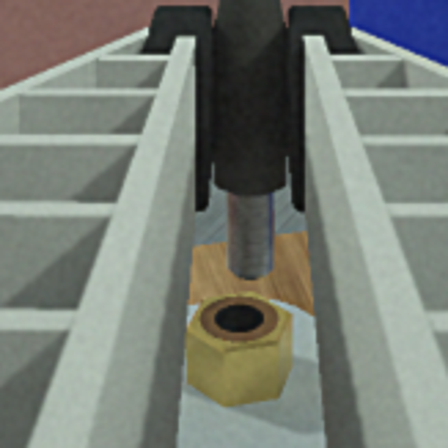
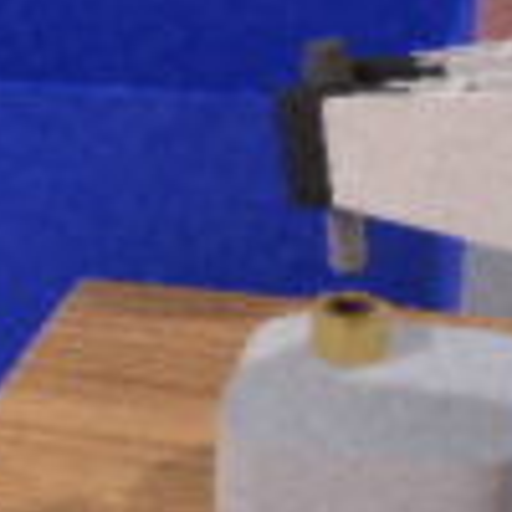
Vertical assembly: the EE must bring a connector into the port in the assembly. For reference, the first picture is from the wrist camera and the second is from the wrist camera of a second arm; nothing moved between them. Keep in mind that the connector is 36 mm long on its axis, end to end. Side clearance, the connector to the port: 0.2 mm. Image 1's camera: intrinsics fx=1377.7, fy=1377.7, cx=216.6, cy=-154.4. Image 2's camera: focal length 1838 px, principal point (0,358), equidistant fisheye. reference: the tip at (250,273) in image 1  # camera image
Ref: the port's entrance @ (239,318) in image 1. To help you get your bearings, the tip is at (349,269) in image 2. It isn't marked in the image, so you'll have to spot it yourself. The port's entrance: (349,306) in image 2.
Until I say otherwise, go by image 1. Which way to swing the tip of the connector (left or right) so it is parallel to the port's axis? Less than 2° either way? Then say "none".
none

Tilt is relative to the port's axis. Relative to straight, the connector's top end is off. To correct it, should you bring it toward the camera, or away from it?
toward

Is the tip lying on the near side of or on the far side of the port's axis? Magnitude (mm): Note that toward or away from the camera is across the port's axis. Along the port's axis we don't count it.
1 mm to the far side
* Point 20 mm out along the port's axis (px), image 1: (236,162)
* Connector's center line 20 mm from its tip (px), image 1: (250,105)
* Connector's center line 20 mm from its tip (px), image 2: (335,144)
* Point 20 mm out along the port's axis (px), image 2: (352,184)
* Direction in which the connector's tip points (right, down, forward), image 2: [0.17, 0.92, 0.35]
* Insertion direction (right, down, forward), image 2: [0.05, 0.90, 0.44]
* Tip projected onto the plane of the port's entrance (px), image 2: (348,302)
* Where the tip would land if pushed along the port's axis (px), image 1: (251,314)

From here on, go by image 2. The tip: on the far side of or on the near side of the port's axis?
Far side

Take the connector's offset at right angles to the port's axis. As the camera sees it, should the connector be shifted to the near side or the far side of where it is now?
the near side
